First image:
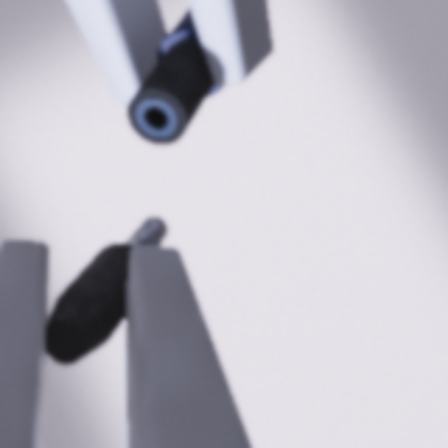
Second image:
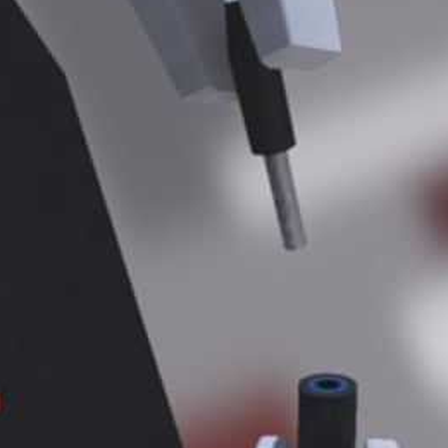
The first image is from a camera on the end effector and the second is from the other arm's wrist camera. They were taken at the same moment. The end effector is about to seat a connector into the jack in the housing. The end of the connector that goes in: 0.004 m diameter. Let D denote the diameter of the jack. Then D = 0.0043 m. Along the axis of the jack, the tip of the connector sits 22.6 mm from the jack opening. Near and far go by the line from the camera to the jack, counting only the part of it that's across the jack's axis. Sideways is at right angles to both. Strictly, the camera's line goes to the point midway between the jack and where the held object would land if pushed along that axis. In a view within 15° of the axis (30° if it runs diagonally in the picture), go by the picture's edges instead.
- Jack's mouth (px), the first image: (156, 118)
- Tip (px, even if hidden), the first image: (155, 227)
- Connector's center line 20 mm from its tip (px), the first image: (116, 276)
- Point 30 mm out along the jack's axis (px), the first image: (82, 225)
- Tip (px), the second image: (296, 247)
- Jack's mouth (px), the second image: (327, 384)
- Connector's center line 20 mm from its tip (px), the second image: (271, 135)
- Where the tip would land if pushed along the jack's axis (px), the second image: (295, 370)
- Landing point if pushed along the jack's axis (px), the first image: (203, 146)
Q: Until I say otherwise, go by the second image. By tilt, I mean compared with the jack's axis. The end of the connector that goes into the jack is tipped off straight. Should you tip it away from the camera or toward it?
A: toward
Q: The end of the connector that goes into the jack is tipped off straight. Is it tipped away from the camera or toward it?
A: away
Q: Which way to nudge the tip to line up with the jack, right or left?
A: Right
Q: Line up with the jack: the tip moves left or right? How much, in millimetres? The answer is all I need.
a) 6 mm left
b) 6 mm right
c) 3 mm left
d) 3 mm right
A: b
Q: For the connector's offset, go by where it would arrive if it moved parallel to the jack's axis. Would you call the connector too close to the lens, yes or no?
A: No
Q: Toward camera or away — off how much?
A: 6 mm away from the camera.
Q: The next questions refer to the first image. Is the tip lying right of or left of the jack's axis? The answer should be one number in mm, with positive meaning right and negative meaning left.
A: 8
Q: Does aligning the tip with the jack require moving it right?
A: No
